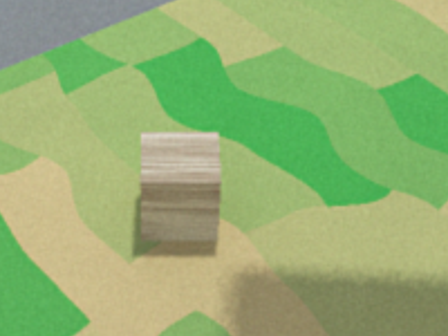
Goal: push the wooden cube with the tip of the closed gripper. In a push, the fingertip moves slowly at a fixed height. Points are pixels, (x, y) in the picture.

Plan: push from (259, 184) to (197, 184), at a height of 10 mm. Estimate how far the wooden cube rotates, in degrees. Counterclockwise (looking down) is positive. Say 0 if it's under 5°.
37
